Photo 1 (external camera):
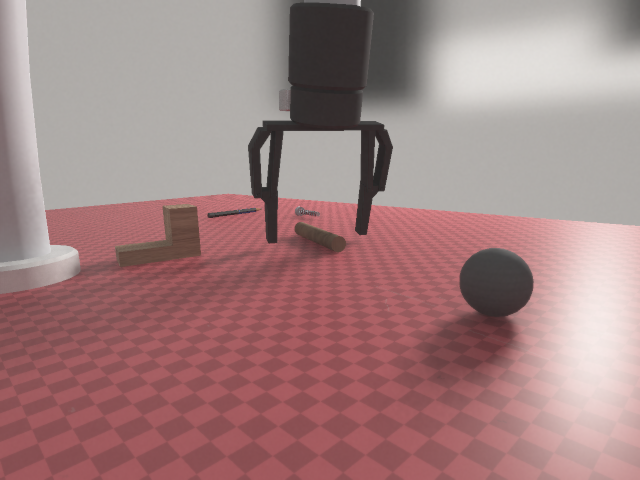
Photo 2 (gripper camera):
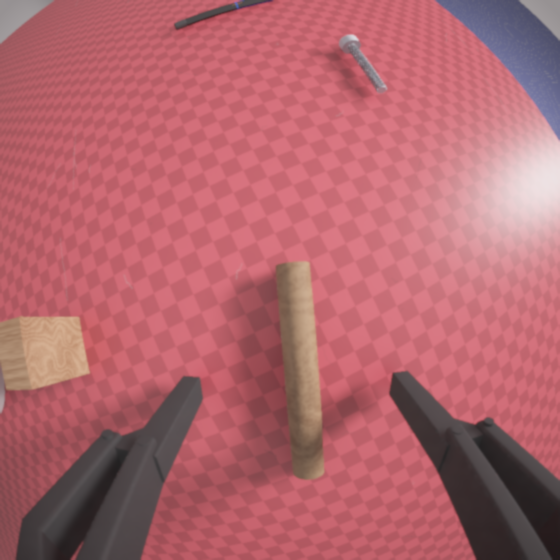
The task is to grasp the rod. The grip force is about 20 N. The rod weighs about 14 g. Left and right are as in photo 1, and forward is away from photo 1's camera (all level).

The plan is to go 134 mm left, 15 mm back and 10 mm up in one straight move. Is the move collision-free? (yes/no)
no
